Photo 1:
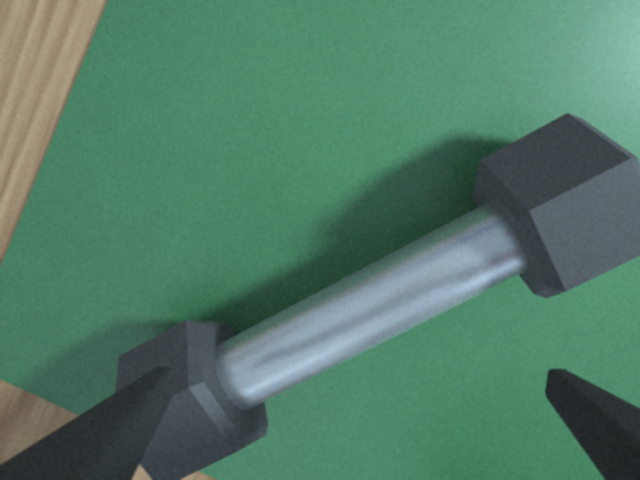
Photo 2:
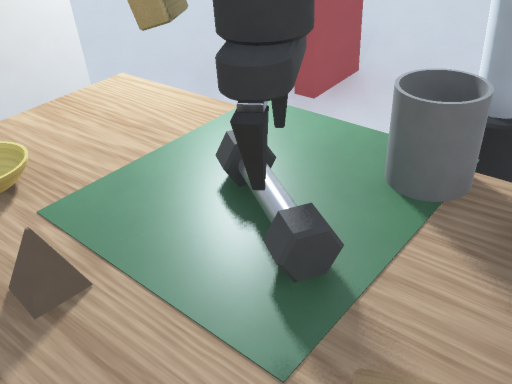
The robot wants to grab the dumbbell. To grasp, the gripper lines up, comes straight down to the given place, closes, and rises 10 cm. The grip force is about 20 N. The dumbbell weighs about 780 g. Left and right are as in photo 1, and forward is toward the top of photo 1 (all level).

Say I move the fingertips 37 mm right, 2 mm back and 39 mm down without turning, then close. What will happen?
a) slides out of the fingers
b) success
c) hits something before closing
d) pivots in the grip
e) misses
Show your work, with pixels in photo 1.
Open fingertips: (323, 320) and (604, 321)
Their height above the table: 22 mm
Way in: a finger hits the dumbbell at (322, 347).
Answer: c

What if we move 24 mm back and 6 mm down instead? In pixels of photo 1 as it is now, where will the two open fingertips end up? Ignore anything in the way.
(187, 446) and (524, 448)

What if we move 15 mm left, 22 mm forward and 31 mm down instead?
(150, 258) and (458, 259)

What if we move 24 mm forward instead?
(165, 291) and (559, 292)
